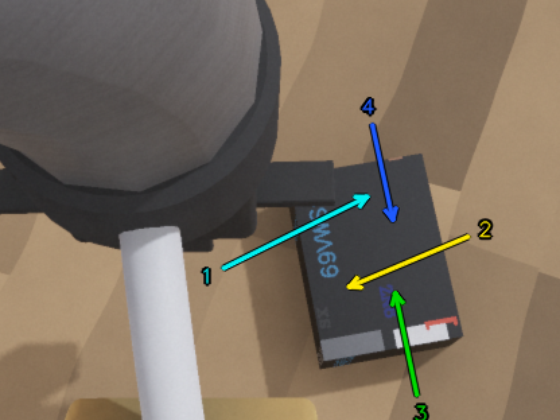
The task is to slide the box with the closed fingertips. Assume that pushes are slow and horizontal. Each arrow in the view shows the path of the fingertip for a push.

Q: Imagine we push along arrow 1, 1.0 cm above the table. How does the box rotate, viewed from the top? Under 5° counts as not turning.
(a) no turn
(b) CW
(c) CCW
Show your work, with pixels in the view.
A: The push goes from (223, 268) to (367, 196).
In the view, it goes mostly right.
The center of mass is at (370, 262).
The push's line passes above the center of mass.
Pushing right, above the center of mass, turns it clockwise.
Answer: b
